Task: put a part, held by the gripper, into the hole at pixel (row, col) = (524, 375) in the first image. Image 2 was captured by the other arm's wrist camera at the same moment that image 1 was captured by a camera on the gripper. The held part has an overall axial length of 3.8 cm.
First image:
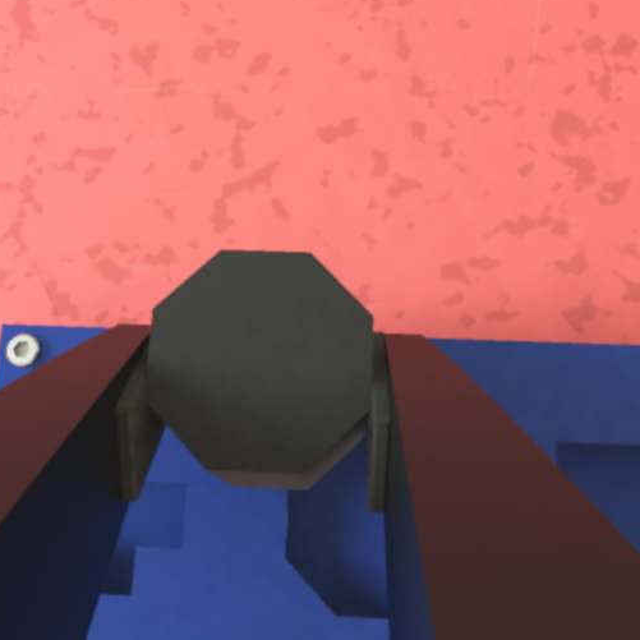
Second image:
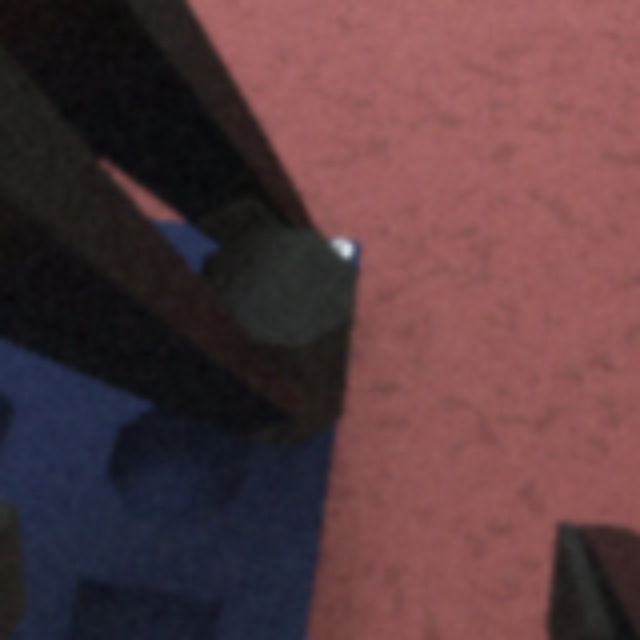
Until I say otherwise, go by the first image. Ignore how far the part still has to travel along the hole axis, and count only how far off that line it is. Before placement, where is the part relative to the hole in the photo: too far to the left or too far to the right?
It's too far to the left.
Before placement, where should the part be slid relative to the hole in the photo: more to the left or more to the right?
It should be slid more to the right.
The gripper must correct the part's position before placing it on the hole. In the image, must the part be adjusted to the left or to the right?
To the right
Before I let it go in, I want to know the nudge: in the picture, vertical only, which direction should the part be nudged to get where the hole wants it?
Down
